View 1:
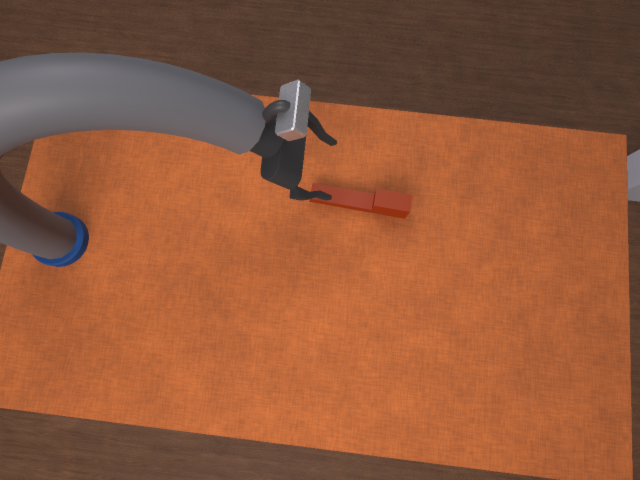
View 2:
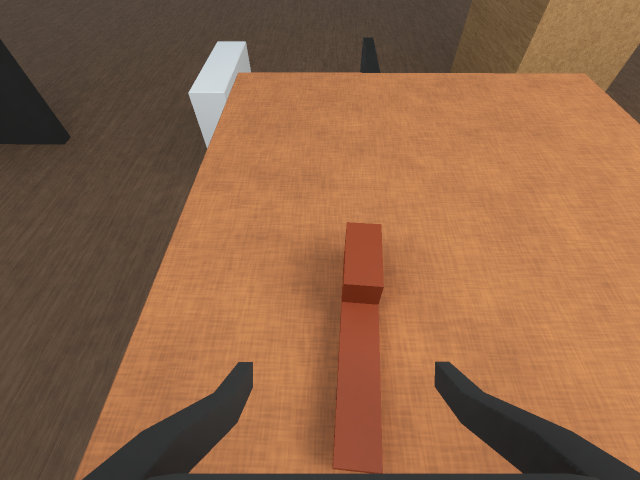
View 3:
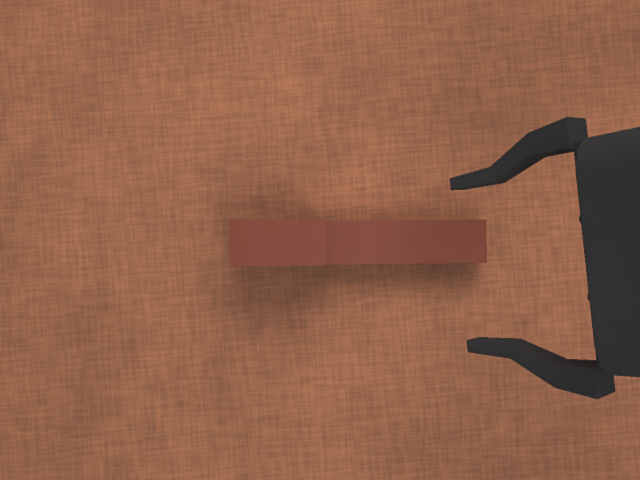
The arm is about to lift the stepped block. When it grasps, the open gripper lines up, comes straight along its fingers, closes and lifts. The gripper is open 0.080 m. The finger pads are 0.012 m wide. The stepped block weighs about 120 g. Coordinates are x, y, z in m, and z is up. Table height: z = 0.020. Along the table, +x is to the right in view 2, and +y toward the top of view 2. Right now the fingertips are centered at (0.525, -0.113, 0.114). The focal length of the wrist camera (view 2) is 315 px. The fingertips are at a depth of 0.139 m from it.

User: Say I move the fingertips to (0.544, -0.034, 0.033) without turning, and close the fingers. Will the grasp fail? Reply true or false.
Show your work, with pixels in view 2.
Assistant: Open fingertips: (307, 300) and (408, 299)
Their height above the table: 0.013 m
Way in: clear.
The fingers overlap it by 0.017 m from their tips.
Width at the pads: 0.028 m
Once gripped, the pads press on it about 5° from head-on.
Weight: about 120 g
Center of mass: (359, 309)
The pads can hold that.
Answer: false

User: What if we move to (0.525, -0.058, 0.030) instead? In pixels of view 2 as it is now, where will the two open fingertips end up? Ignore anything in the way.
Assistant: (281, 330) and (387, 330)

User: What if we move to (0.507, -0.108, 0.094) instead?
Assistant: (226, 376) and (385, 376)

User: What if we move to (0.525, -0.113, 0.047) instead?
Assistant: (272, 405) and (403, 405)

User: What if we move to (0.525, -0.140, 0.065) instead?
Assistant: (262, 459) and (419, 459)

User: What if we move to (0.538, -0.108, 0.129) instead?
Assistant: (279, 352) and (473, 352)

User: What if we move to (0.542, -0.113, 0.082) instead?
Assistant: (296, 392) and (449, 392)
